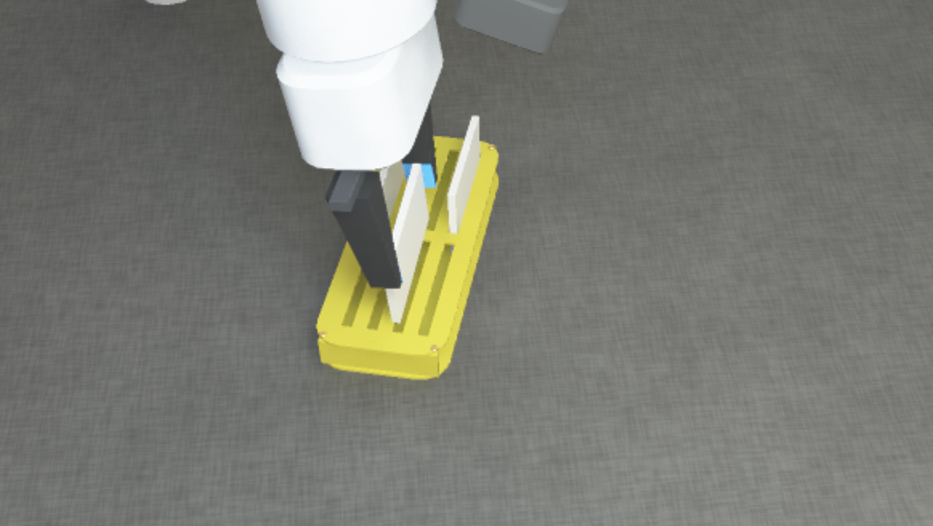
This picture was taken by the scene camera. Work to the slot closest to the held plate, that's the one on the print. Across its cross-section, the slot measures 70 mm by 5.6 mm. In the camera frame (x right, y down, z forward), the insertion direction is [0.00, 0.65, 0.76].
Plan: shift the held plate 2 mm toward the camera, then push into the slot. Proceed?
No. Swing the held plate's top 3.1° right and 9.1° away from the camera, pivoting on its lower end. Then make that move, and slide it straight in.
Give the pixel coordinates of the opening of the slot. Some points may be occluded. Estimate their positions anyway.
[412, 284]
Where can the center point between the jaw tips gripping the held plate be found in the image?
[405, 232]
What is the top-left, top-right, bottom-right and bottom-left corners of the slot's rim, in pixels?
[421, 239], [431, 240], [402, 333], [391, 331]
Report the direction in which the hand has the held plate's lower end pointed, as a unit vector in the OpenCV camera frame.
[0.03, 0.52, 0.85]
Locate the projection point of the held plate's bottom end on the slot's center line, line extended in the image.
[411, 272]
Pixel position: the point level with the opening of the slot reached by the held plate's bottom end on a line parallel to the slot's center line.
[412, 281]
